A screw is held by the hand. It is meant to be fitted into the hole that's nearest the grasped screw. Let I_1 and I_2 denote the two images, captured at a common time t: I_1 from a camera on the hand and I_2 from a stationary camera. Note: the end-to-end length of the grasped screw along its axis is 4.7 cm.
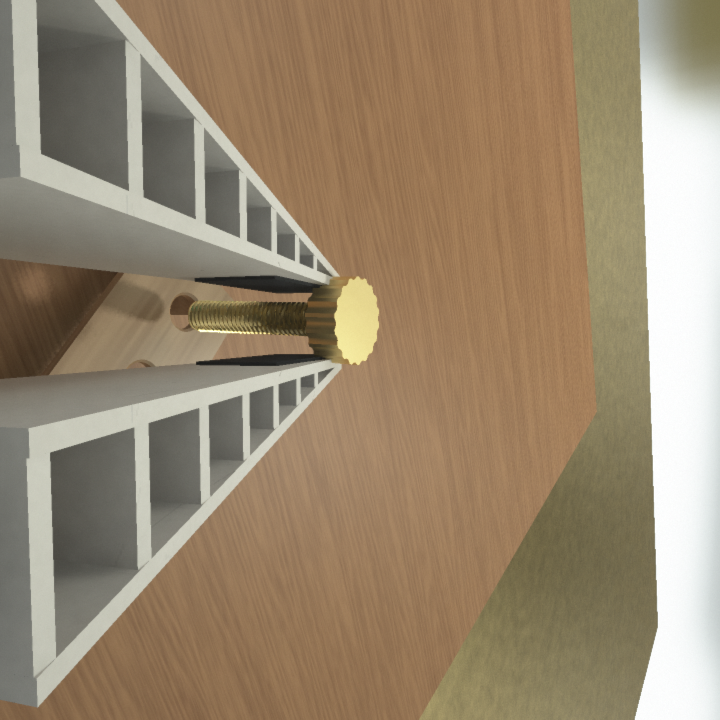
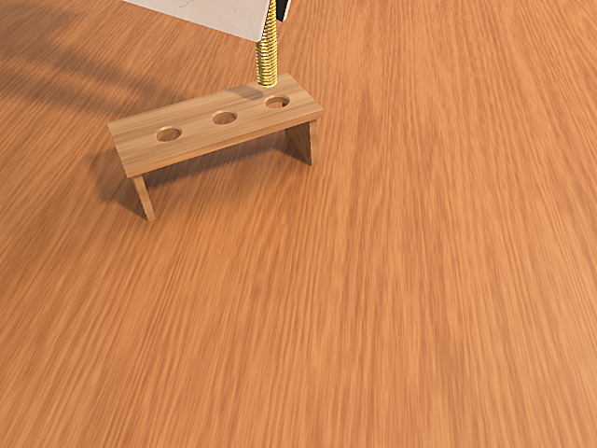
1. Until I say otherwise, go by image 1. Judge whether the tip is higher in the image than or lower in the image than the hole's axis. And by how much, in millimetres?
1.0 mm lower
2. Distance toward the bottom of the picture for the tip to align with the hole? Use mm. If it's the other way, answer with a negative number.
-1.0
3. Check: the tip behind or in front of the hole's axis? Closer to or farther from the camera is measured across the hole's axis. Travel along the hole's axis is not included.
In front
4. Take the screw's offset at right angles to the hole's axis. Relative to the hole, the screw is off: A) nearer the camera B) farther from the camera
A
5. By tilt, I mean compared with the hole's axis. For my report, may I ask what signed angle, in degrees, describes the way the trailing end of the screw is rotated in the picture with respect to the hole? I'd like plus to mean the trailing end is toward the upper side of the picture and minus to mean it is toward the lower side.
-1.5°
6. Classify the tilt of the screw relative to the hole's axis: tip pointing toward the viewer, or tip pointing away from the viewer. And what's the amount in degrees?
5.4 degrees toward
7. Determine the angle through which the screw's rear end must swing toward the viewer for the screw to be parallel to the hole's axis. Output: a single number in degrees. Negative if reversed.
5.4
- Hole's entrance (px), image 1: [186, 312]
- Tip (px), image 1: [198, 315]
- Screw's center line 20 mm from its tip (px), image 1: [259, 317]
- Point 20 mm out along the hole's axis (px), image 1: [237, 311]
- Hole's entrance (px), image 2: [276, 101]
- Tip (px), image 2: [267, 82]
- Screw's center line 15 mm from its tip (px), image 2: [266, 46]
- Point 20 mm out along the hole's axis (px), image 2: [271, 54]
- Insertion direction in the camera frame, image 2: [0.06, 0.72, 0.69]
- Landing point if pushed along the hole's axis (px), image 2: [269, 101]
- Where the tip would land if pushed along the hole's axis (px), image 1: [177, 315]
